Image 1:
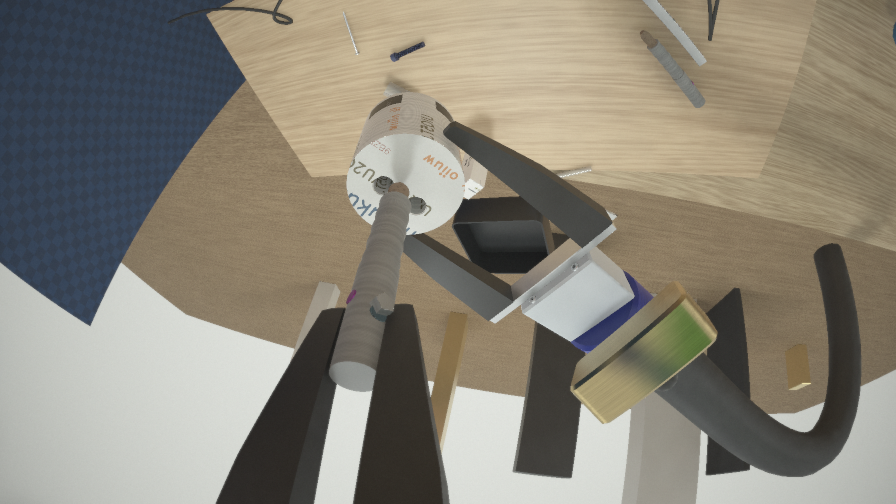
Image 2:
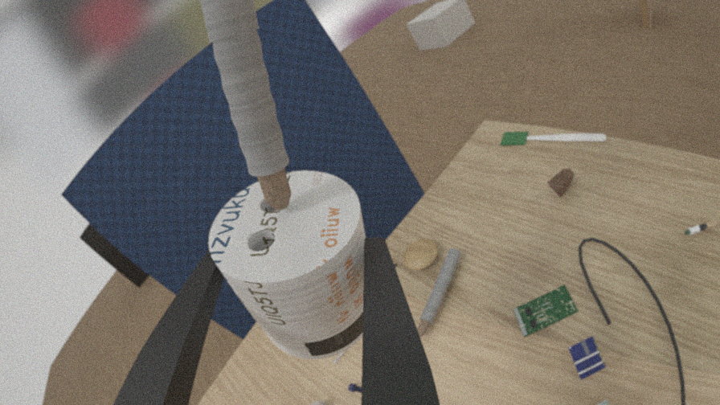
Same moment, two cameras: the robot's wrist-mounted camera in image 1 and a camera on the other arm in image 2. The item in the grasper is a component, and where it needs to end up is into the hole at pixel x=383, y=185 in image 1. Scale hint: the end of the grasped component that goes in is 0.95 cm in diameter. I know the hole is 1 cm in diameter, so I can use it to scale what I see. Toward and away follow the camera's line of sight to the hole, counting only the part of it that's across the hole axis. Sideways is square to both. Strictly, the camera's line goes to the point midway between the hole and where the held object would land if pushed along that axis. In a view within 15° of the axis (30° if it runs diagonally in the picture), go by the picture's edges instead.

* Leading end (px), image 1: (400, 187)
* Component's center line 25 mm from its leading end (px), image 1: (392, 216)
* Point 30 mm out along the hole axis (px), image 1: (377, 224)
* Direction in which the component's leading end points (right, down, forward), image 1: [0.02, -0.61, 0.80]
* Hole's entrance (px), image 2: (272, 202)
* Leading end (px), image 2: (281, 205)
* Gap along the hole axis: 3 mm
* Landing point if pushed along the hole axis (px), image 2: (283, 211)
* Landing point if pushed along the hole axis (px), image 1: (400, 184)
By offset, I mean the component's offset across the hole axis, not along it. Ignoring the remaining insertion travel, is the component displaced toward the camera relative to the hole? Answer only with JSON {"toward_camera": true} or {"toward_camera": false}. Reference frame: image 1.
{"toward_camera": true}
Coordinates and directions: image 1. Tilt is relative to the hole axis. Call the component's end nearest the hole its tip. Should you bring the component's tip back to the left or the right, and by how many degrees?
The left, 5°
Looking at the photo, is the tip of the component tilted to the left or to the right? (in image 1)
To the right.
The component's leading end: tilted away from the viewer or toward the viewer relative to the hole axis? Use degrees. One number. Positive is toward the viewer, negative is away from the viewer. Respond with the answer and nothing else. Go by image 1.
-2
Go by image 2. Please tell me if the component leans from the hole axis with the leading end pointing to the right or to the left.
Left
